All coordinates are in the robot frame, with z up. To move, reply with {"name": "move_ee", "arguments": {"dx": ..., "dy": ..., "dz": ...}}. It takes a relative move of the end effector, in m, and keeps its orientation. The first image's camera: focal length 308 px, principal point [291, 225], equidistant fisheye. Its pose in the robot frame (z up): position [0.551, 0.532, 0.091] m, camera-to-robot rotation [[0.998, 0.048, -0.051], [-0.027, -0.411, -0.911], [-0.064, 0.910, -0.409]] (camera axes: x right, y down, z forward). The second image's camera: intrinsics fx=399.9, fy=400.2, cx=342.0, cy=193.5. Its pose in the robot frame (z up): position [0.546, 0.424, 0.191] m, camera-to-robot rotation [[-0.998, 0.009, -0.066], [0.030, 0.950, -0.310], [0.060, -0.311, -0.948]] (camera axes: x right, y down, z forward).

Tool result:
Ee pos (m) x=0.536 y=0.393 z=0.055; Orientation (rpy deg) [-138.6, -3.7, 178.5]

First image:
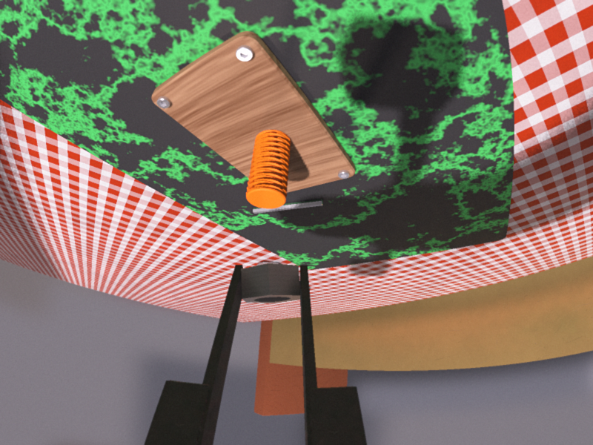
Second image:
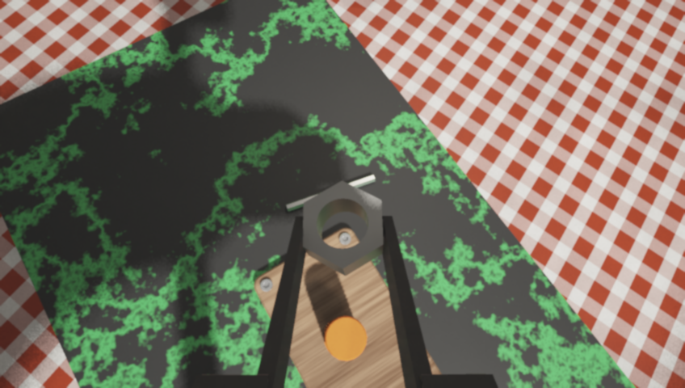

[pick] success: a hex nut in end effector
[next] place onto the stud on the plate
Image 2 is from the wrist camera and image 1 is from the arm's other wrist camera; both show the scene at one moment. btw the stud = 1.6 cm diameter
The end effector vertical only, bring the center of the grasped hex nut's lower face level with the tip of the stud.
{"name": "move_ee", "arguments": {"dx": 0.000, "dy": 0.000, "dz": -0.018}}
